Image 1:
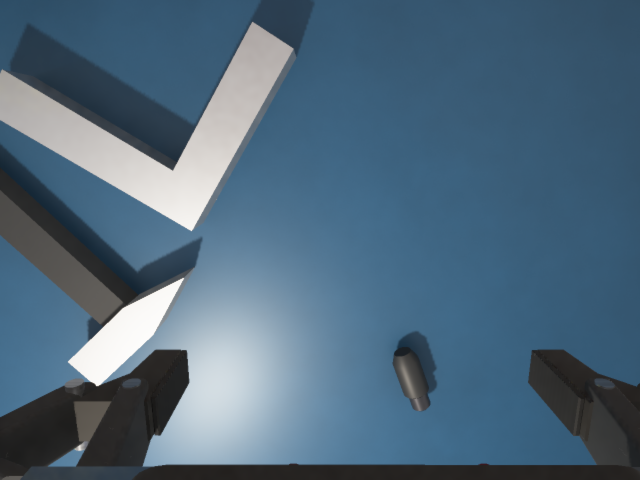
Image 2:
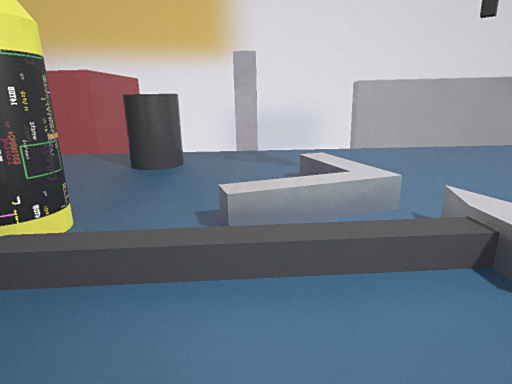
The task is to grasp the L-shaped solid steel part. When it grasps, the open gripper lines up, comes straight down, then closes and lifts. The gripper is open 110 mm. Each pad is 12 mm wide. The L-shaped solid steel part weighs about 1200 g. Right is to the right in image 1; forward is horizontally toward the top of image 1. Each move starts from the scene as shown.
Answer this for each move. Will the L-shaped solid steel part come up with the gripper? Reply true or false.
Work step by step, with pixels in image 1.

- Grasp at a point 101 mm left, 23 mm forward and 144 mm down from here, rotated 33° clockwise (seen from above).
Open fingertips: [104, 170] and [256, 262]
Their height above the table: 7 mm
Way in: a finger hits the L-shaped solid steel part at [92, 164].
Answer: false

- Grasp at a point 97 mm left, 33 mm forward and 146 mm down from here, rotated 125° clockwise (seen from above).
Open fingertips: [144, 269] and [233, 128]
Their height above the table: 5 mm
Way in: a finger hits the L-shaped solid steel part at [218, 121].
Answer: false
